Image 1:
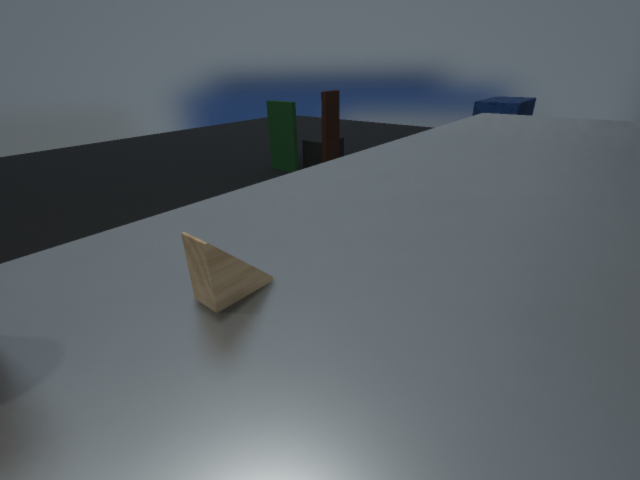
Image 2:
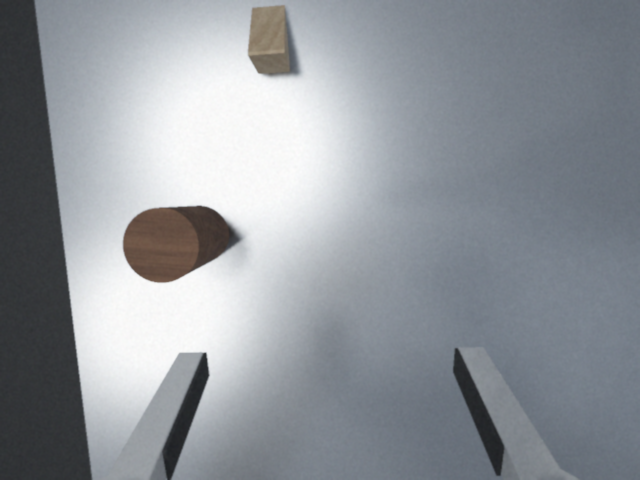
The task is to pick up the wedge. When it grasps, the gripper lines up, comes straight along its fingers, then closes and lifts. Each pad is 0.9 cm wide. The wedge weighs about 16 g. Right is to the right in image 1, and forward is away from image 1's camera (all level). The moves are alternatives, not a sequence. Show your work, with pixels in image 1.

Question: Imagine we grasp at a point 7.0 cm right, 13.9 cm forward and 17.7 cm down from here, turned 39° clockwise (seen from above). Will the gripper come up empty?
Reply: Open fingertips: [209, 238] and [186, 309]
Their height above the table: 2.1 cm
Way in: clear.
The fingers overlap it by 2.5 cm from their tips.
They meet a corner or a slope.
That's too steep for friction to hold.
Answer: Yes

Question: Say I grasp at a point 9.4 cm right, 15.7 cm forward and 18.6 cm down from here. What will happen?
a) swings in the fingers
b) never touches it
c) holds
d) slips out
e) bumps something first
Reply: Open fingertips: [211, 247] and [288, 289]
Their height above the table: 1.2 cm
Way in: clear.
The fingers overlap it by 1.3 cm from their tips.
Width at the pads: 2.3 cm
Once gripped, the pads press on it head-on.
Weight: about 16 g
Center of mass: [223, 272]
The pads can hold that.
Answer: c
